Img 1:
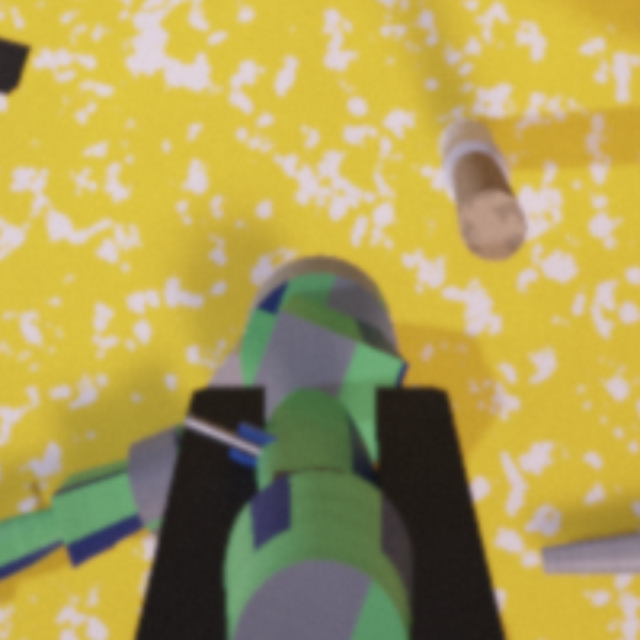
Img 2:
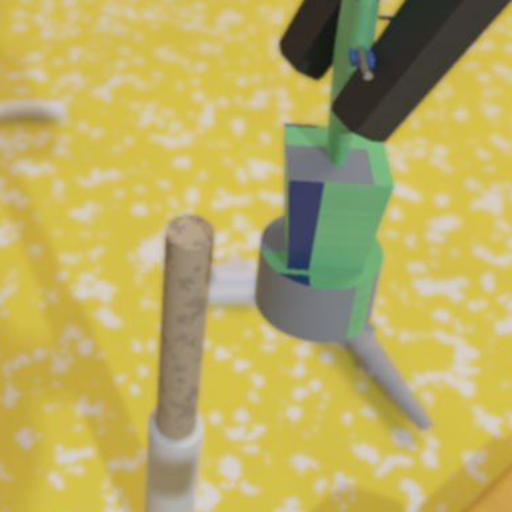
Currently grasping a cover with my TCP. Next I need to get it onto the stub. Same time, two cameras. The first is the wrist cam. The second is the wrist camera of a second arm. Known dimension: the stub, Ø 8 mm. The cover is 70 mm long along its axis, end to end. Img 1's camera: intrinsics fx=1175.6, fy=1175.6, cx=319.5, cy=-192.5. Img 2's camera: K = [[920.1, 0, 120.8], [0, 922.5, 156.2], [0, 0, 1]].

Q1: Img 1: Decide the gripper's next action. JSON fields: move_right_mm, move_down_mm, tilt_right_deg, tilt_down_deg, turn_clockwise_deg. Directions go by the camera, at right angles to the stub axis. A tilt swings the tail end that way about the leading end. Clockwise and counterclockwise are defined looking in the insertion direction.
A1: {"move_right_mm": 20.4, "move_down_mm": -11.7, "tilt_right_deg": -5, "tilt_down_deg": -1, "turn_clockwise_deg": 0}
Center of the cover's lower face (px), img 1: (319, 331)
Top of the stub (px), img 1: (493, 225)
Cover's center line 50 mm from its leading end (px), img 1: (319, 509)
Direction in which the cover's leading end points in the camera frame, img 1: [0.00, 0.17, 0.98]
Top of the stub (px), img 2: (190, 231)
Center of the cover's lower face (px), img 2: (312, 301)
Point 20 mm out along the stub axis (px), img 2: (197, 134)
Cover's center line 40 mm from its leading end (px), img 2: (351, 59)
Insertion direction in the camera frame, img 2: [-0.01, 0.76, 0.65]
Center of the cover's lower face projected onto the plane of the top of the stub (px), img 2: (310, 310)
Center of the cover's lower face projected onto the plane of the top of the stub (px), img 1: (321, 327)
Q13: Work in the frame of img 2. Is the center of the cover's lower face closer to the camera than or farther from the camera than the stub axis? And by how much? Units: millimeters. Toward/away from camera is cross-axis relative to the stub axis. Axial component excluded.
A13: Closer, 12.7 mm
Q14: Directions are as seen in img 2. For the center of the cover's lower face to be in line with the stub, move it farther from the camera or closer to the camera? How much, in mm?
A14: Farther, 12.7 mm
